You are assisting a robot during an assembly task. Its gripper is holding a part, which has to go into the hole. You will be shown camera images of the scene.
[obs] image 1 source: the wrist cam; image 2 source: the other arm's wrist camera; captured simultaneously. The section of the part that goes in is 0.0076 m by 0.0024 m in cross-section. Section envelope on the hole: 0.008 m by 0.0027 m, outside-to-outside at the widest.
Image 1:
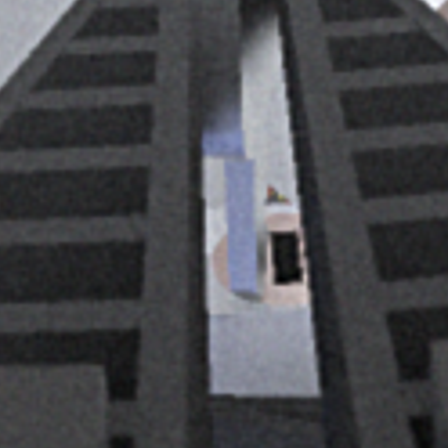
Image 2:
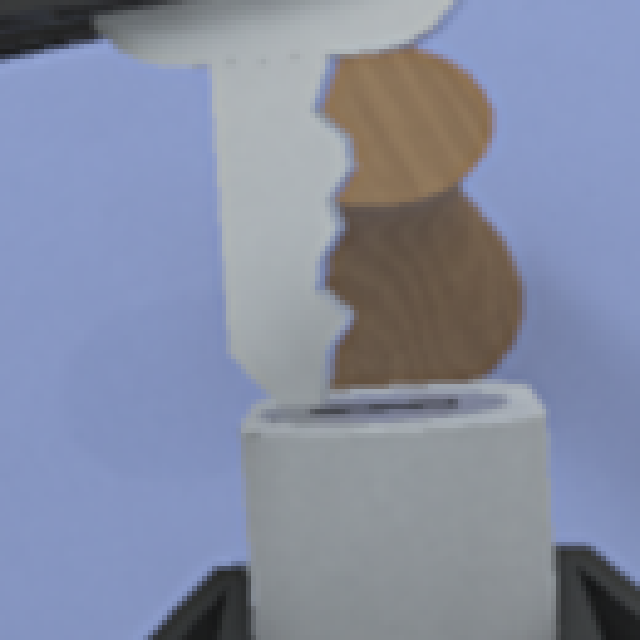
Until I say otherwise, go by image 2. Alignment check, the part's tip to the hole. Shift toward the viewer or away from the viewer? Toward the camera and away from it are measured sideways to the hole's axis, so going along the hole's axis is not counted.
Toward
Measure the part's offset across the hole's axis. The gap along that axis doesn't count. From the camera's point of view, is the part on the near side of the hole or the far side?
The far side.
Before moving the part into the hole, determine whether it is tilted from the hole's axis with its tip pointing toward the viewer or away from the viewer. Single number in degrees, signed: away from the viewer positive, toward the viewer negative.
+1
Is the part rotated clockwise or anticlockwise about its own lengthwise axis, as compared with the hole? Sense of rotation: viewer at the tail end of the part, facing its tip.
Clockwise
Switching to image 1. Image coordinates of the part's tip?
[250, 289]
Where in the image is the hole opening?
[286, 257]
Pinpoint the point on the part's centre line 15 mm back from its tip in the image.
[247, 151]
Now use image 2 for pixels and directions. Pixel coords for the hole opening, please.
[383, 407]
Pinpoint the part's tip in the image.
[304, 402]
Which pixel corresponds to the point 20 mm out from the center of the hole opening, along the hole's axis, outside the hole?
[360, 38]
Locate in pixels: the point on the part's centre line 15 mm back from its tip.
[286, 134]
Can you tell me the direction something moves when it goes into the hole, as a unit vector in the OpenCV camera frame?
[0.06, 0.99, 0.09]
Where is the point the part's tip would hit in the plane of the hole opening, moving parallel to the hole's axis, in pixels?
[304, 405]
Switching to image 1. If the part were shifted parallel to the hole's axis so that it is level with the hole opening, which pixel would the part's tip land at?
[251, 290]
